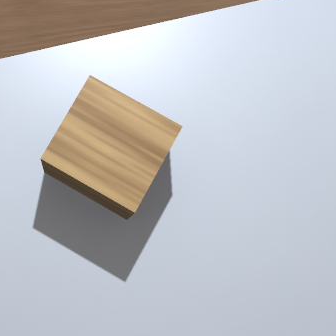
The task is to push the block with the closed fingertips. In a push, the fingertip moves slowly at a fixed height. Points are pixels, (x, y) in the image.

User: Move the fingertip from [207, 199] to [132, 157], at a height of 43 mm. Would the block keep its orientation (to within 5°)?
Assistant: Yes.
